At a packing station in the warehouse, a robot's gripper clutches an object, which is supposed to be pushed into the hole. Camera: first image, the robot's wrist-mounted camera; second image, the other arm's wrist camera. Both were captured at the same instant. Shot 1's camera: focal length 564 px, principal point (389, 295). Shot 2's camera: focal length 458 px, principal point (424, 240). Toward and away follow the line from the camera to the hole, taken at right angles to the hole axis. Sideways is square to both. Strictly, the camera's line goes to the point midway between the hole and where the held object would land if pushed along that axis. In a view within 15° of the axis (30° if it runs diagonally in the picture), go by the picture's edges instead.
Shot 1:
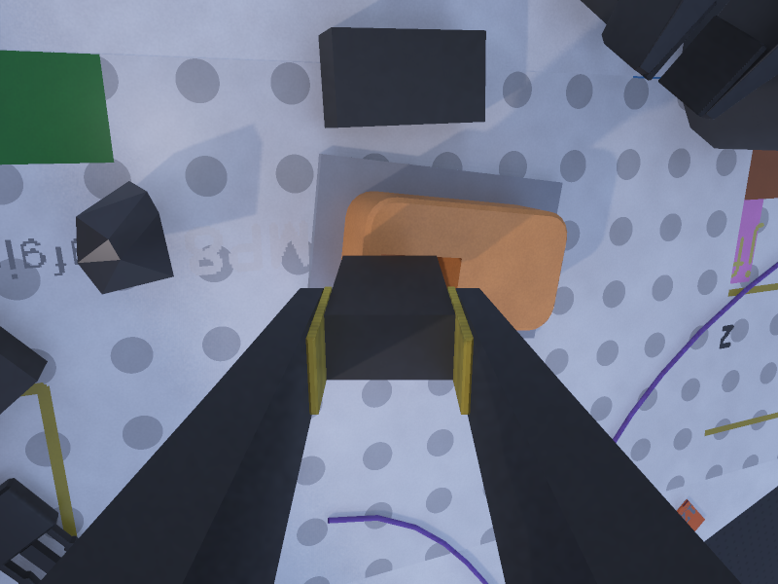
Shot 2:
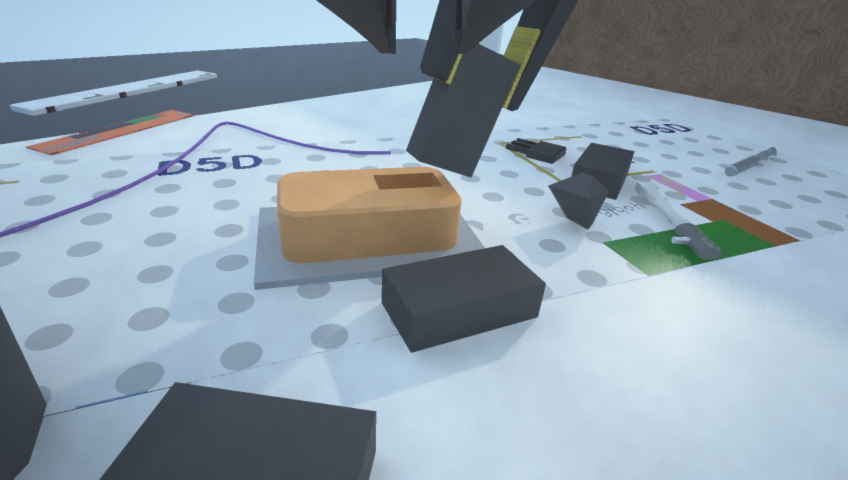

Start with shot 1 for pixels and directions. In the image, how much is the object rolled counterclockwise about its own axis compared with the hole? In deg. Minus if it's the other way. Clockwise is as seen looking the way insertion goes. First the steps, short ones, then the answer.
Across its tip, its midline runs from (343, 280) to (435, 280)
Matched to the hole, that would run from (343, 274) to (435, 286)
So it's rolled about 8° counterclockwise
Final answer: 8

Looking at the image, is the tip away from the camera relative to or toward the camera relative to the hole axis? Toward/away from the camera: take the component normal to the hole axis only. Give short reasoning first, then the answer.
Shot 1: tip at (389, 280), hole at (419, 280)
Shot 2: tip at (438, 164), hole at (407, 180)
Let g be the gap along the axis, d the offset away from shot 1's camera, and s the offset downward in shot 1
s ≈ 5.0 mm
In shot 1 it looks -8.3 mm out along the axis: 0.47 g + 0.88 d - 0.02 s = -8.3
In shot 2 it looks 8.3 mm out along the axis: 0.92 g + 0.08 d + 0.38 s = 8.3
Solving: g = 8.1 mm, d = -13.7 mm
Final answer: Toward

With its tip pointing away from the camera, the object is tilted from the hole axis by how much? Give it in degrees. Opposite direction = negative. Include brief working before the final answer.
Tip at (389, 280)
50 mm back along its center line: (389, 341)
If it were straight, that would be at (465, 328)
The difference has a component of 50.2 px toward the camera
At about 3.63 px/mm, that's 50.2 / 3.63 = 13.8 mm
Its tail end leans asin(13.8 / 50) = 16° that way, so its tip points away from the camera
Final answer: 16
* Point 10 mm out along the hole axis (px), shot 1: (432, 287)
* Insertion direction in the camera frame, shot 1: [-0.36, -0.26, 0.90]
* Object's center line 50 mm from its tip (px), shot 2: (482, 58)
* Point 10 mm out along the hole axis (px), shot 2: (408, 160)
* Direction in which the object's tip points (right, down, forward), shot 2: [-0.37, 0.87, 0.31]
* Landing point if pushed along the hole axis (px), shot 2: (437, 180)
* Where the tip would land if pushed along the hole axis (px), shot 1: (380, 274)

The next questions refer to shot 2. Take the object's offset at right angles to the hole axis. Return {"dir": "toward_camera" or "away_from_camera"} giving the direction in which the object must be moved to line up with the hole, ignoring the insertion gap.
{"dir": "toward_camera"}

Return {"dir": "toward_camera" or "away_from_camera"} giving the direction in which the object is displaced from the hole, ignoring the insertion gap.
{"dir": "away_from_camera"}
